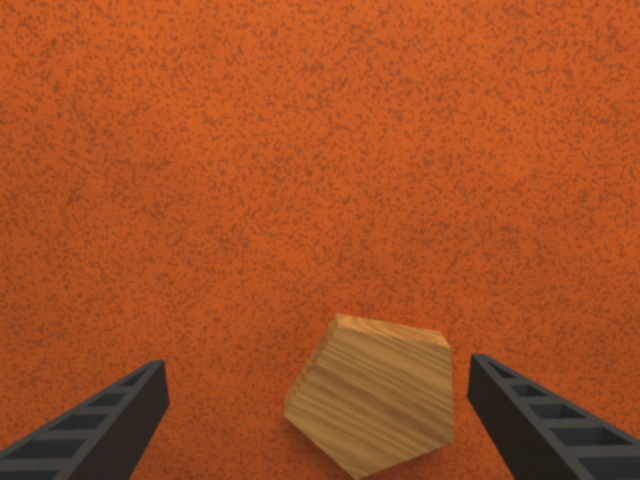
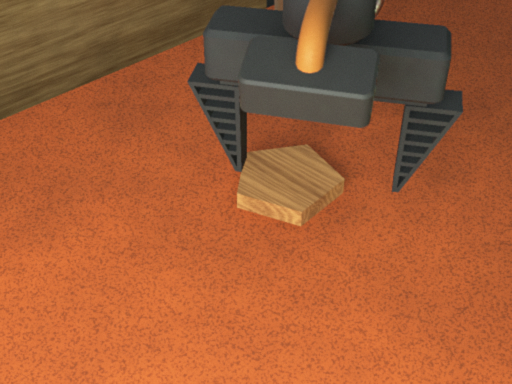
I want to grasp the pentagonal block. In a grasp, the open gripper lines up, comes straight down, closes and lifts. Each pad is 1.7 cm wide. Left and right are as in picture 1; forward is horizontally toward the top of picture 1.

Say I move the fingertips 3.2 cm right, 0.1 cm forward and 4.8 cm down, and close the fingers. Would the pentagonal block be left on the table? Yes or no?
Yes

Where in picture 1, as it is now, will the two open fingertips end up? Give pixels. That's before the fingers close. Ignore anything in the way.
(276, 316) and (492, 312)

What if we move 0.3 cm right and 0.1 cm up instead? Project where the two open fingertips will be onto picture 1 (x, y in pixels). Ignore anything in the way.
(173, 383) and (477, 377)

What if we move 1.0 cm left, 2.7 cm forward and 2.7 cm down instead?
(161, 282) and (421, 277)

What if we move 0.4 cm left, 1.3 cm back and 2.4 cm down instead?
(183, 373) and (432, 368)

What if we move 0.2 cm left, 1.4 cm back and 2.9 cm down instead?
(193, 369) and (431, 364)

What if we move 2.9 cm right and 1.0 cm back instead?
(252, 405) and (546, 399)

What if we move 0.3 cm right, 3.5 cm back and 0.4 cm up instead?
(182, 475) and (473, 468)
